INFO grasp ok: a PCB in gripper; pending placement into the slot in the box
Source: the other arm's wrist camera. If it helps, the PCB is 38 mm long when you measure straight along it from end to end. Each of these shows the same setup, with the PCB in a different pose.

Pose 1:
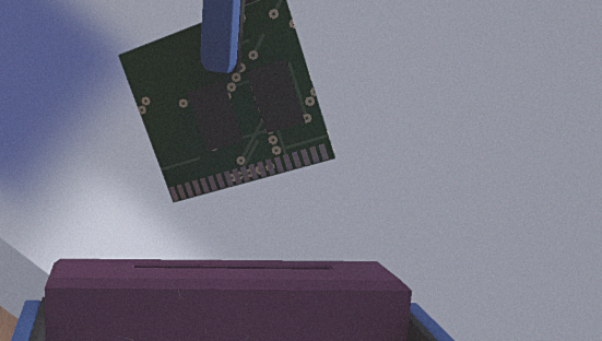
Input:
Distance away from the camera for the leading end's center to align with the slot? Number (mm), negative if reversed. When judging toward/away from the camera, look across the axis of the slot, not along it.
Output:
-22
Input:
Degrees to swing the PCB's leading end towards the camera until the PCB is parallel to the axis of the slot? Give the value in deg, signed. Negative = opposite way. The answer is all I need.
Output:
5
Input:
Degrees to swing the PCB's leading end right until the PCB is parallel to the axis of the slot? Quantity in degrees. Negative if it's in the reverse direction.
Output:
-21
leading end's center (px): (250, 181)
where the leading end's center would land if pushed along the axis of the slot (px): (247, 237)

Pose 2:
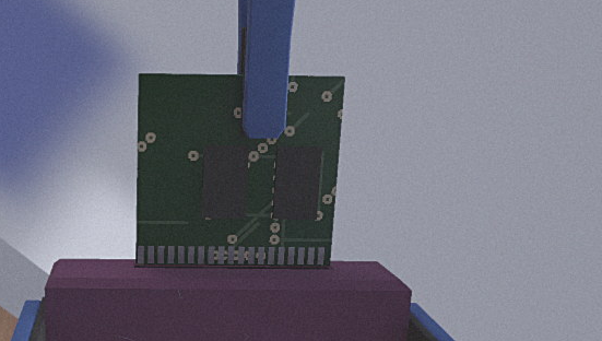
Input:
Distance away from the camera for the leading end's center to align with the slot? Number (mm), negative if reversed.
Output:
0
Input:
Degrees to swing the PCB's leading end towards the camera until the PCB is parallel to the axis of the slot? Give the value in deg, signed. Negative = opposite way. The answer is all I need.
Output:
0
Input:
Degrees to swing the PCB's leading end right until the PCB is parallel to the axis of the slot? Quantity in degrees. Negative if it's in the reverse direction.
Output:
0
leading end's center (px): (232, 264)
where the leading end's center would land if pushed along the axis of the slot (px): (232, 266)

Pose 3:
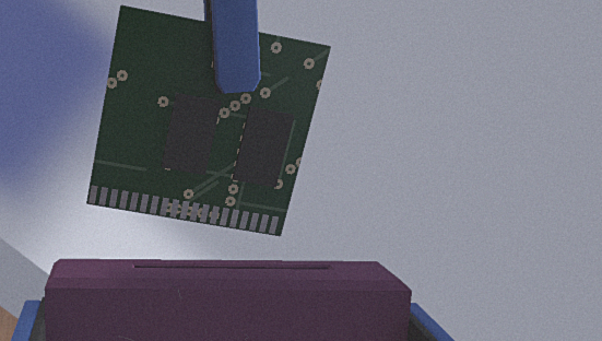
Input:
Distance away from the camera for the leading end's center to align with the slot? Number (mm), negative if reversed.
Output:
2
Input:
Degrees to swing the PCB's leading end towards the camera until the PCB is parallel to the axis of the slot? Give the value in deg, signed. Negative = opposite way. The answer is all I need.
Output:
3
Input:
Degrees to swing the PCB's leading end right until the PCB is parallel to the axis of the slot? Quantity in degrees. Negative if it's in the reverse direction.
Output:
10
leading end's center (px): (184, 219)
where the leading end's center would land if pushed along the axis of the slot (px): (182, 266)

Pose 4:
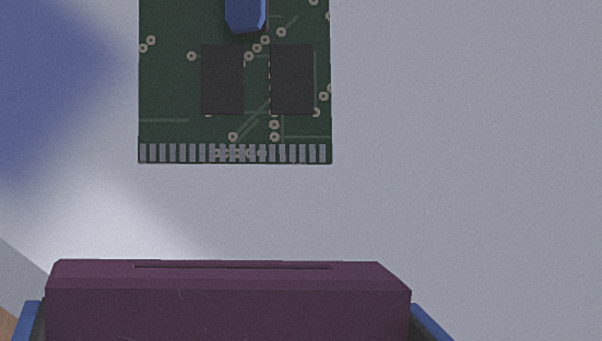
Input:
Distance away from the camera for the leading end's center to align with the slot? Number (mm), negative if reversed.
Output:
-4
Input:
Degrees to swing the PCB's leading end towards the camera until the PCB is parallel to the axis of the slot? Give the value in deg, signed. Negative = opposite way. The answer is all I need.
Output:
-16
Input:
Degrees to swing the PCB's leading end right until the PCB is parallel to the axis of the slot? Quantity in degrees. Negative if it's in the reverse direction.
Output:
-3
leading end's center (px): (234, 164)
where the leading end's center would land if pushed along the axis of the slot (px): (229, 259)

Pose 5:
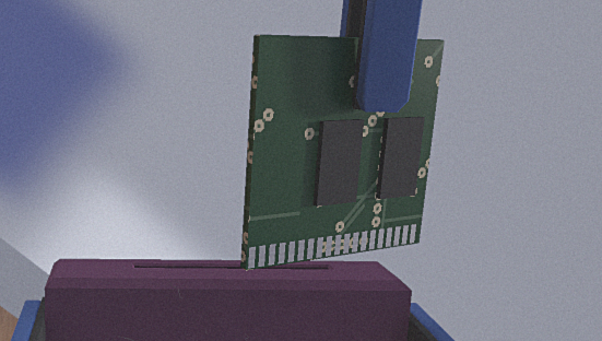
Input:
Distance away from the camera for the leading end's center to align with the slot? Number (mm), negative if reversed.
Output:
9
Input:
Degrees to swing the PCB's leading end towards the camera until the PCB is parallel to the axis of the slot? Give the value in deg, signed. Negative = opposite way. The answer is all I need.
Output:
1
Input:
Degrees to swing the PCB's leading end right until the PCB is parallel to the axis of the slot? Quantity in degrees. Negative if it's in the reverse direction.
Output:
0
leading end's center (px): (335, 254)
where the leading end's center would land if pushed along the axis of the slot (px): (332, 291)

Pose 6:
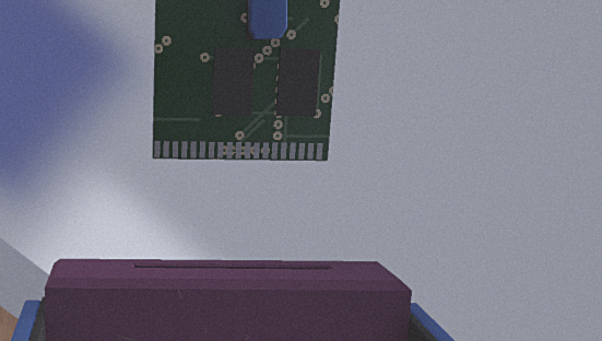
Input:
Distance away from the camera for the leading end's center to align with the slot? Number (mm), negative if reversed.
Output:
-17
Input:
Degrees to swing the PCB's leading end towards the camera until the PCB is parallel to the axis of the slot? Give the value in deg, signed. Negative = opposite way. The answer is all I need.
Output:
0
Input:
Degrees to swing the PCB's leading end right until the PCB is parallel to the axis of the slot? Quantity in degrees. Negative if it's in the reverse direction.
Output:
0
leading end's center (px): (239, 159)
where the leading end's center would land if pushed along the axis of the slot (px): (235, 242)

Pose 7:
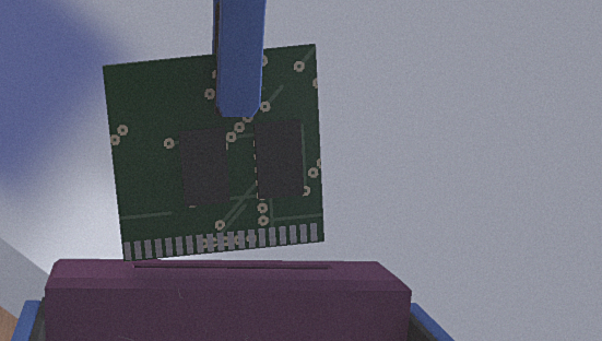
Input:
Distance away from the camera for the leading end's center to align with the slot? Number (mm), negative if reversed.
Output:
4
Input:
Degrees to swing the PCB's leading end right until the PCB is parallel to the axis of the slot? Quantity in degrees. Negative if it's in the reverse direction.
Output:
-7
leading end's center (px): (223, 251)
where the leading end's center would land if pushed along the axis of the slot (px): (222, 271)

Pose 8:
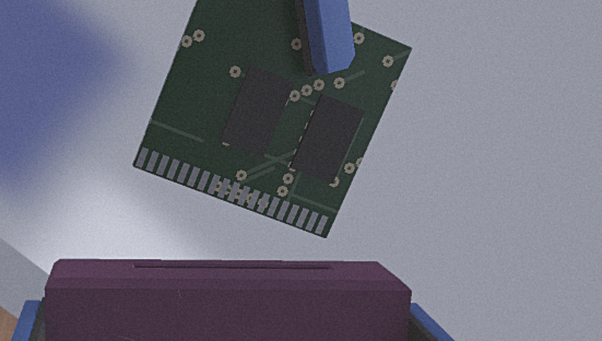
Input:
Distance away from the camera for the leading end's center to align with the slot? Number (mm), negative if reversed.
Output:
8
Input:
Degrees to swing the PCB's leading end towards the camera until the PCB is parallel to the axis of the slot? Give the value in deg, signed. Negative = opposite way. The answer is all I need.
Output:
-5
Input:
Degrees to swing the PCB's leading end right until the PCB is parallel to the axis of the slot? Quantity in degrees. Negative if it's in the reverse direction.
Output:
20
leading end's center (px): (230, 202)
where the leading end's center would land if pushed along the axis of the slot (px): (227, 279)
